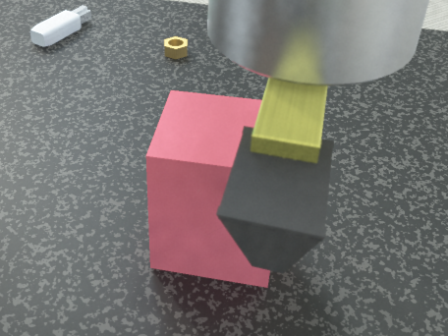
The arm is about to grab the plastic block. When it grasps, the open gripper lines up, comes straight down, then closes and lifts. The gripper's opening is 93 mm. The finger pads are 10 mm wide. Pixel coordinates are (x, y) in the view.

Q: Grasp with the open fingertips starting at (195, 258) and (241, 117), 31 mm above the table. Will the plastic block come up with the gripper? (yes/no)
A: yes
